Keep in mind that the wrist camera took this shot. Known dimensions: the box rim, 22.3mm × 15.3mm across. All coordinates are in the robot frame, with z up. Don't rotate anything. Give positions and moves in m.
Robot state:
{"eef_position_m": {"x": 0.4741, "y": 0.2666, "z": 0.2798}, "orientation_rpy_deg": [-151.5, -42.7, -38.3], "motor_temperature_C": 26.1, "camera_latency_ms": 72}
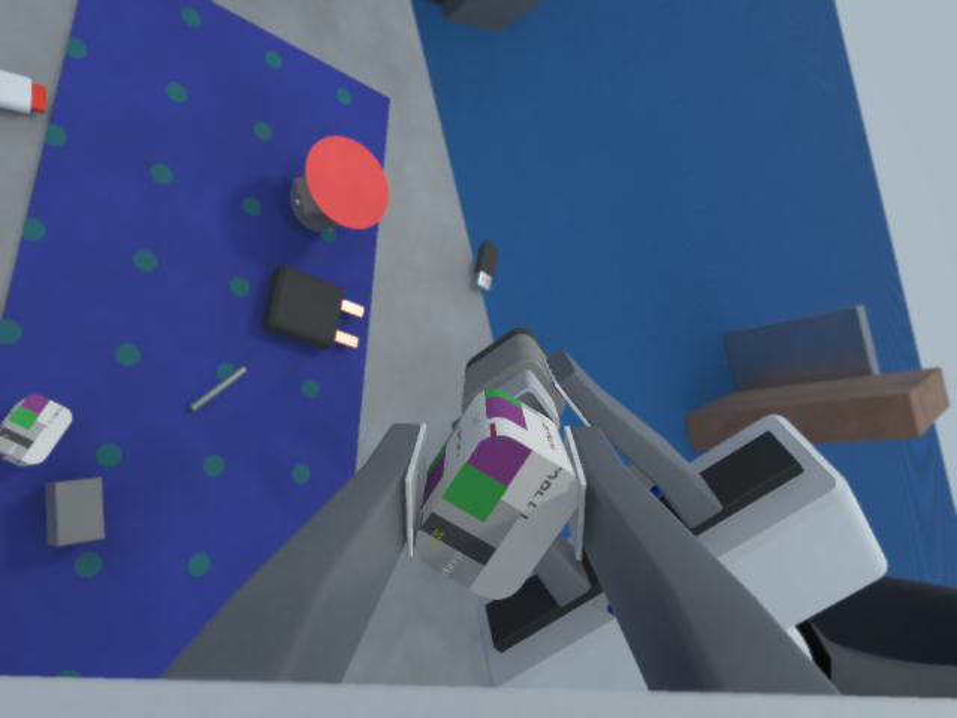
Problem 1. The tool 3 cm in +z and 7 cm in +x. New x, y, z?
{"x": 0.5441, "y": 0.2666, "z": 0.3098}
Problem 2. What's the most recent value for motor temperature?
26.1 C
